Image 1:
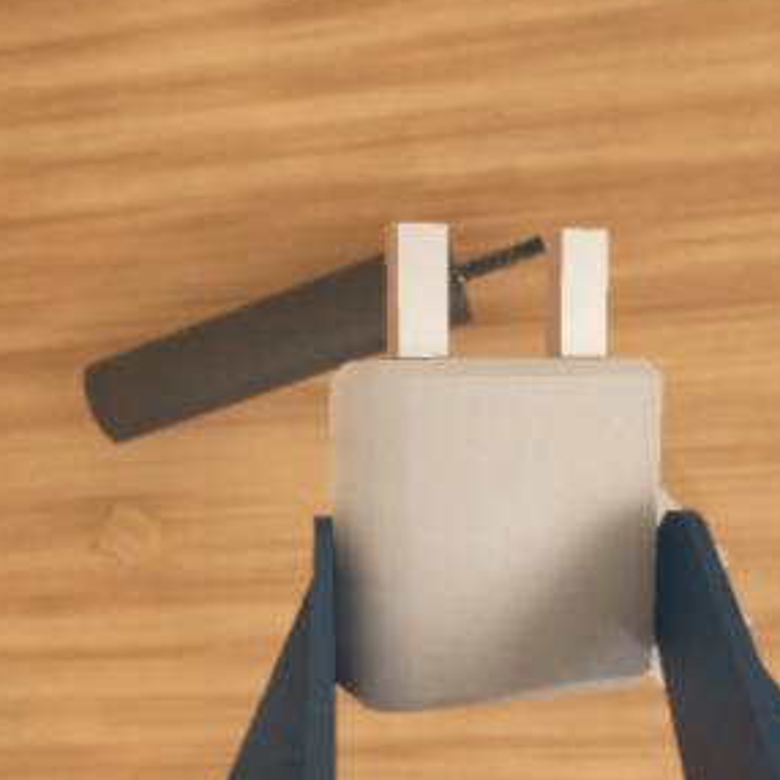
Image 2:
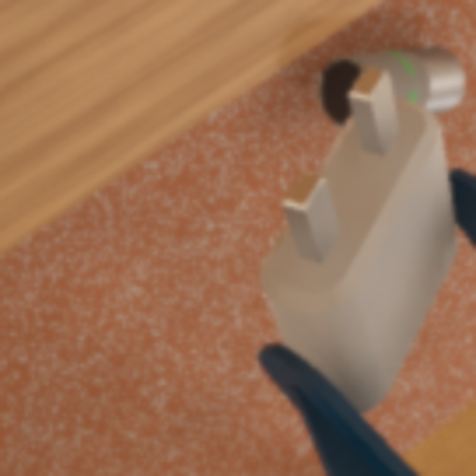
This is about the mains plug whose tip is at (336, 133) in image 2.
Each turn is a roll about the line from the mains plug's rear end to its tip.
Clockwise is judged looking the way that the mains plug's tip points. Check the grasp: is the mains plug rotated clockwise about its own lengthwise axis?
Yes
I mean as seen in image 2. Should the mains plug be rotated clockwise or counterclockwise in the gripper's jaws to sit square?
Clockwise
